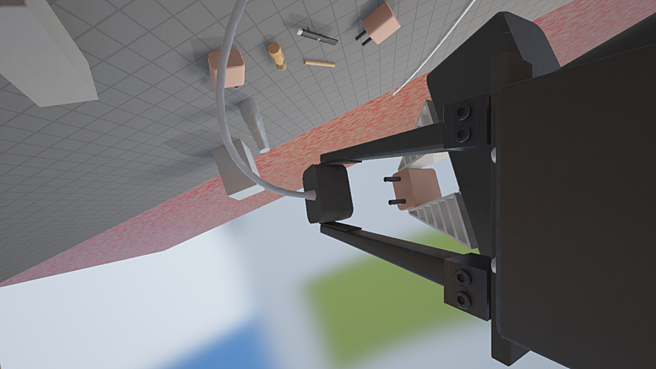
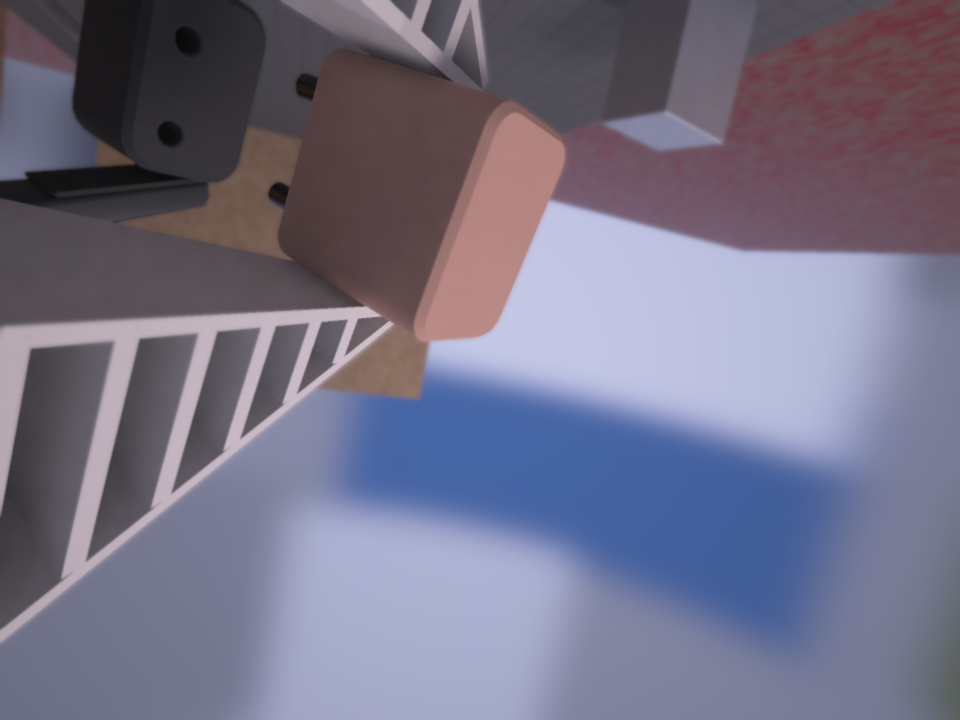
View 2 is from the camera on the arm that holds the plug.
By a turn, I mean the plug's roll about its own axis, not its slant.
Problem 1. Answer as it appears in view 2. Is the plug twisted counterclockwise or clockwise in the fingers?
counterclockwise
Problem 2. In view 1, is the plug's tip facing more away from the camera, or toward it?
toward
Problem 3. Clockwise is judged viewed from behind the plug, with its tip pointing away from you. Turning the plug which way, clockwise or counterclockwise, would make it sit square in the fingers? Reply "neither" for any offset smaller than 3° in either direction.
neither
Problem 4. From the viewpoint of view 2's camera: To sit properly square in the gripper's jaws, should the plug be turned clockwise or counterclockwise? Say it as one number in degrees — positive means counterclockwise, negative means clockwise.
-2
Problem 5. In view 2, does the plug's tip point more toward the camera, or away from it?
away
